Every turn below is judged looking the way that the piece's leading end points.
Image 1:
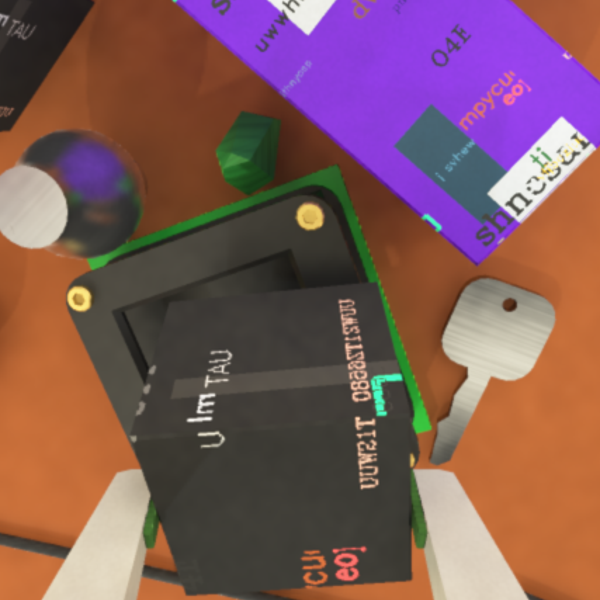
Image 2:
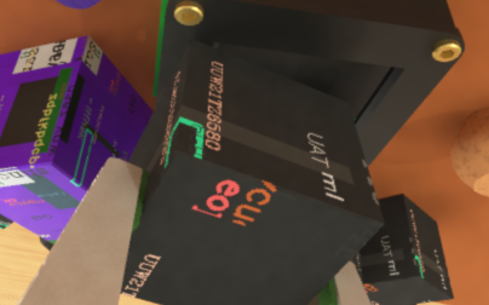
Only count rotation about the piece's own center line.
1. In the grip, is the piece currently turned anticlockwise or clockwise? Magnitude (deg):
7° anticlockwise
